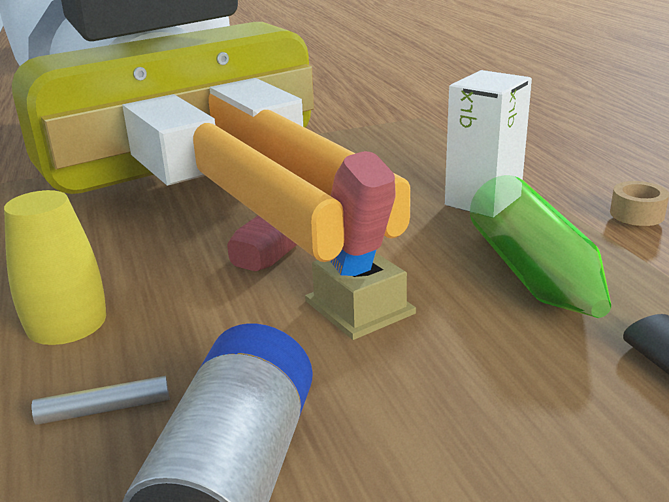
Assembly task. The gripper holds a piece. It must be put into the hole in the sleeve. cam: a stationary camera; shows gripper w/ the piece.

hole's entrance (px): (358, 266)
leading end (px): (346, 261)
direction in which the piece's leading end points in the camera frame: [-0.16, 0.68, 0.72]
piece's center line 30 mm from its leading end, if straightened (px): (342, 166)
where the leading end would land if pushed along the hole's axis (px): (346, 271)

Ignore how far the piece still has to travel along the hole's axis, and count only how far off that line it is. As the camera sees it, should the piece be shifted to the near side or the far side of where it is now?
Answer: the far side

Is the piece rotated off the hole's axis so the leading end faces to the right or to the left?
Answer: left

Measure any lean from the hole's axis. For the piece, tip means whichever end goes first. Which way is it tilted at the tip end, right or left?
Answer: left

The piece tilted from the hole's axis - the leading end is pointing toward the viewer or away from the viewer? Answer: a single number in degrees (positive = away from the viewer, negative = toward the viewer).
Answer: +18
